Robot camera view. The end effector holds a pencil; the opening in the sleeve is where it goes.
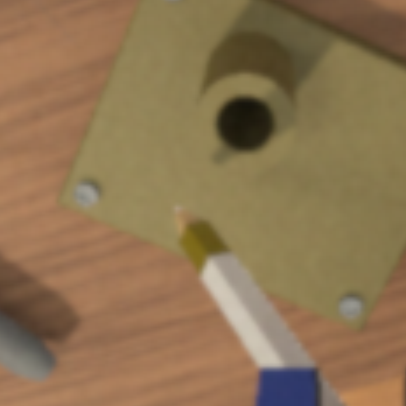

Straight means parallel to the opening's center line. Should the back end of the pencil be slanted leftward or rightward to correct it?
It should be slanted leftward.

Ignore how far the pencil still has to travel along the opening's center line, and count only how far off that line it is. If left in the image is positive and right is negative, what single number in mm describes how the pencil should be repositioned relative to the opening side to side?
-10 mm

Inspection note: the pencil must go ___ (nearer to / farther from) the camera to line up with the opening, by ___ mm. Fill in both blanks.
Nearer to, 16 mm

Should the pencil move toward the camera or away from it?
toward
